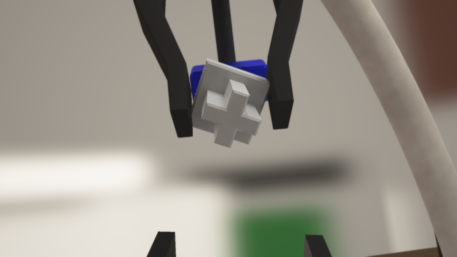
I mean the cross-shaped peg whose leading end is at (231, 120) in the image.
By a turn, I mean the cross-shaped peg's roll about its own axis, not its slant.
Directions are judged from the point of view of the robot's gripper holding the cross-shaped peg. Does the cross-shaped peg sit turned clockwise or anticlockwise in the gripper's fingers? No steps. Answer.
Anticlockwise
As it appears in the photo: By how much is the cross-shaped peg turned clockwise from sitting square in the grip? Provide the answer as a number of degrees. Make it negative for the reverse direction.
23
